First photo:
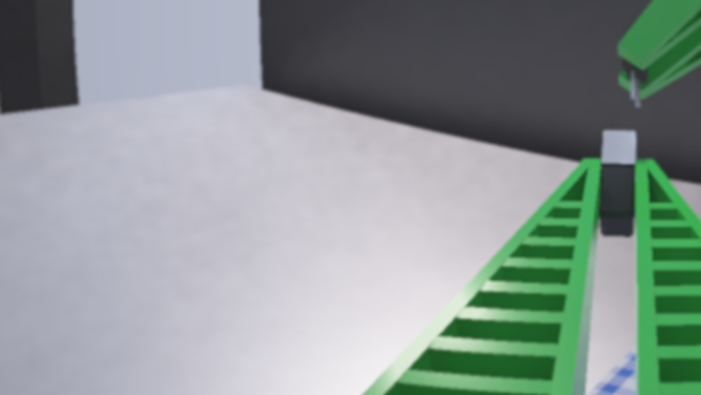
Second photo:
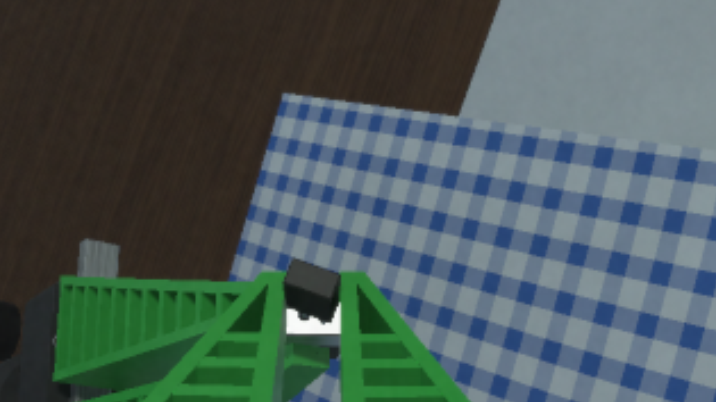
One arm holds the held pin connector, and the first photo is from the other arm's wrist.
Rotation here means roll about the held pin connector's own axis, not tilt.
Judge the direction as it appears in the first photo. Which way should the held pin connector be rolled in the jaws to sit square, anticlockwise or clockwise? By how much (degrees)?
20 degrees clockwise
